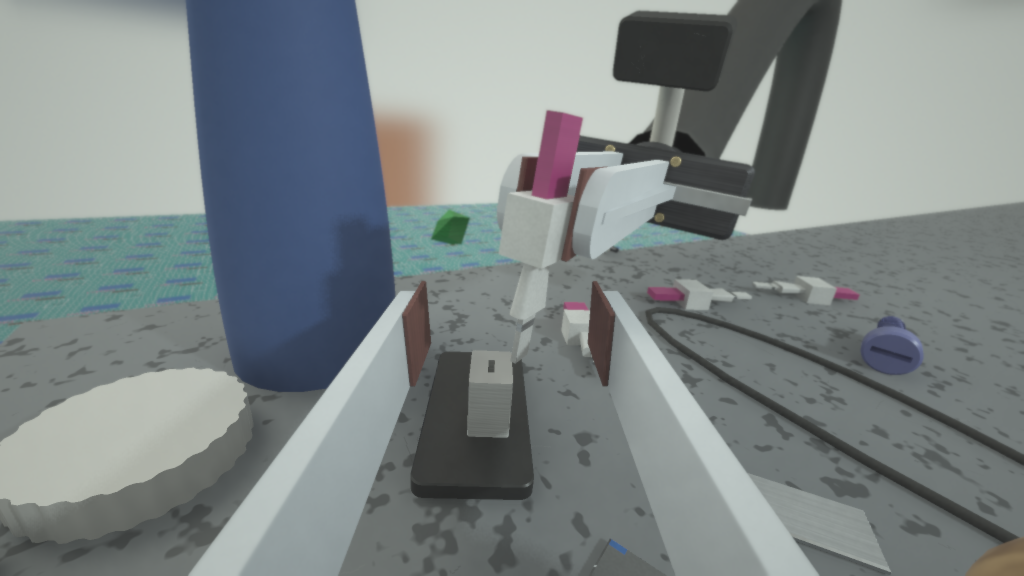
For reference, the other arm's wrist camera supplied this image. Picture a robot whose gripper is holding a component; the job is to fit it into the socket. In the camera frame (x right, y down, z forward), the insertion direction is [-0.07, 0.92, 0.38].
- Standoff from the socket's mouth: 10 mm
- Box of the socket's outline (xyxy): [488, 359, 494, 372]
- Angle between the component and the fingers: 90°
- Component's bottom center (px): (518, 357)
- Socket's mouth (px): (491, 366)

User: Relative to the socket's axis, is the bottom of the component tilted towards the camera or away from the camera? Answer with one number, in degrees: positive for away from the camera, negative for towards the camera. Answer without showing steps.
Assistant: 0

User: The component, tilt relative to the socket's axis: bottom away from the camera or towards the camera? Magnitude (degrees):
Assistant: 0°
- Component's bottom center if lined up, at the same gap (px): (493, 339)
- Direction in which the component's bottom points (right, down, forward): [-0.16, 0.92, 0.37]
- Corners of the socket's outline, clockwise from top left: (488, 359), (494, 360), (494, 372), (488, 372)
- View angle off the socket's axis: 57°

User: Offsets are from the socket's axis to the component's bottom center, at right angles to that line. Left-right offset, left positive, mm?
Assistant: -9 mm

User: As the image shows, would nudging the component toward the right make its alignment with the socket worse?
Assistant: Yes

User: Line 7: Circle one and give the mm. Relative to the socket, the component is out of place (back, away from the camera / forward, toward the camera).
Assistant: Forward, toward the camera, 10 mm

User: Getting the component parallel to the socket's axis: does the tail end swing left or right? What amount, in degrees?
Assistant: Left, 5°

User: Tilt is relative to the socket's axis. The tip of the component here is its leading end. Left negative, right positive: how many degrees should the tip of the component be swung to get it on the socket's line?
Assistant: 5°

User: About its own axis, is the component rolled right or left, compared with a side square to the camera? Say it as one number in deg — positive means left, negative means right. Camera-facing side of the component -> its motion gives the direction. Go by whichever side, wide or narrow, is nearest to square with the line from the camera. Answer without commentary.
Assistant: 25

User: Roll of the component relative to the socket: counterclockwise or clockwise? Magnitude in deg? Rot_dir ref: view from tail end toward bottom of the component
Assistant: Clockwise, 34°

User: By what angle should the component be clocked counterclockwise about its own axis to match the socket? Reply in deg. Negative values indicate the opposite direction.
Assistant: 34
